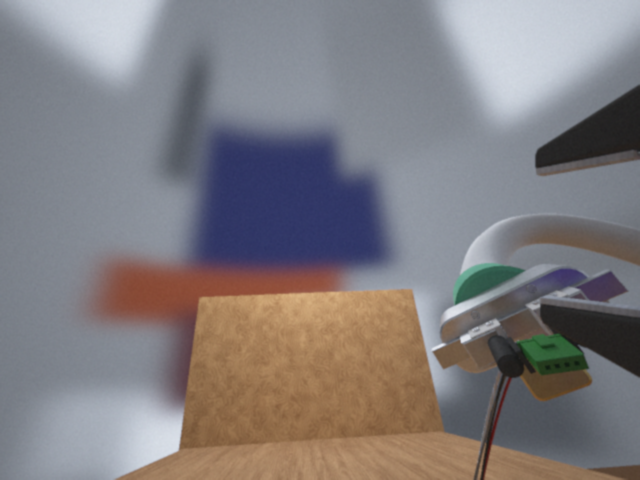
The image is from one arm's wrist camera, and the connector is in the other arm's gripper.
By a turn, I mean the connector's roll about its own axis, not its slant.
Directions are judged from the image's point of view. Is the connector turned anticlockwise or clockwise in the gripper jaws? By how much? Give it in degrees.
14° clockwise

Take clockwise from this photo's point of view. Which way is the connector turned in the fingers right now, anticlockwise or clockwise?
clockwise
